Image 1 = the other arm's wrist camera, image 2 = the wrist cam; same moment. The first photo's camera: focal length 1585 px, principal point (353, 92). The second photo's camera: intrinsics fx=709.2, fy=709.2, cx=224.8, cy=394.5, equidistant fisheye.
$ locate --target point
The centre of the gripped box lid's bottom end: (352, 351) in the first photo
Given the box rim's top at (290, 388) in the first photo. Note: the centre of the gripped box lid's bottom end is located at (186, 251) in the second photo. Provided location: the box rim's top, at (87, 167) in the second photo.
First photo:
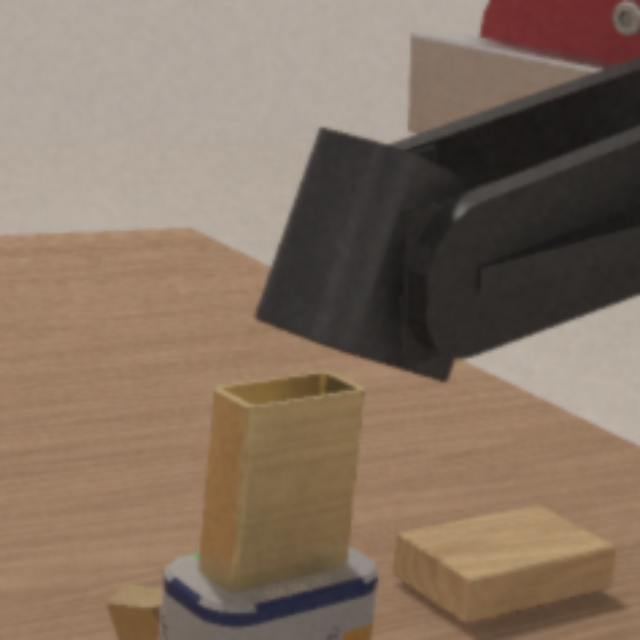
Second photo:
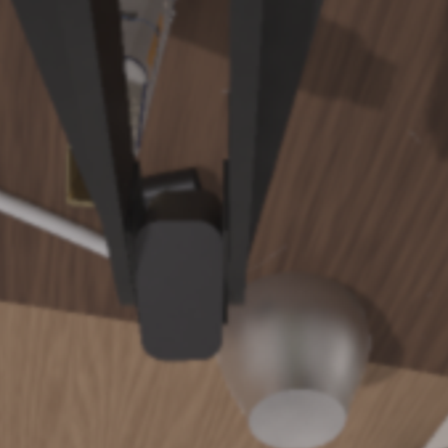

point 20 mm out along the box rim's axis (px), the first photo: (306, 226)
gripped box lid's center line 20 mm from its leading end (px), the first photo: (412, 174)
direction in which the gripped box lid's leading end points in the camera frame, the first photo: [-0.33, 0.94, -0.12]
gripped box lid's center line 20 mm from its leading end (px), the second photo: (180, 291)
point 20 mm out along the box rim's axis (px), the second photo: (67, 229)
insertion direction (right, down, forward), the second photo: [0.02, -0.76, 0.65]
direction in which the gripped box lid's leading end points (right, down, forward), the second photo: [0.00, -0.50, 0.87]
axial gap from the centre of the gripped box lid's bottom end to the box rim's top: 11.5 mm
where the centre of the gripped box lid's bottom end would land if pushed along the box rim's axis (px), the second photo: (190, 215)
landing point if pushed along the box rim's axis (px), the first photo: (342, 455)

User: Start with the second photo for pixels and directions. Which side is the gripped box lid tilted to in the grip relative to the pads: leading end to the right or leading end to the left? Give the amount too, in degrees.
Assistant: 0 degrees

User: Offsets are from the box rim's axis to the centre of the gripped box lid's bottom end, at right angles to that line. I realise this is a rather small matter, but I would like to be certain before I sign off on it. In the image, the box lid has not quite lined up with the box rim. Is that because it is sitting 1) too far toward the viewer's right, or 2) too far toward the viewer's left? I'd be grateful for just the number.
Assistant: 1

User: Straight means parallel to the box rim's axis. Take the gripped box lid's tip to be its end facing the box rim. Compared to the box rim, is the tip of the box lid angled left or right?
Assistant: Right.

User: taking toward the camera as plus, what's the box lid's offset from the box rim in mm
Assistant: -6.5 mm

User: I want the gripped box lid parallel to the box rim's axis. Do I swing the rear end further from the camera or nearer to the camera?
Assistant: further

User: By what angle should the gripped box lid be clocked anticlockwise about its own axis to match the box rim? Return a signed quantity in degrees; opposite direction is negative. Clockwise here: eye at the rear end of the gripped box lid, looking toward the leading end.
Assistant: -9

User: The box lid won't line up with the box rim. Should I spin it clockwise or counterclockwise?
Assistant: Spin it 9° clockwise.

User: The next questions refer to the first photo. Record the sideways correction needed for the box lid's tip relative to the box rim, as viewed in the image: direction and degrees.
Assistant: Right, 13°

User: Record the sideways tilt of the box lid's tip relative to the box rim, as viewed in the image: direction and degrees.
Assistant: Left, 13°
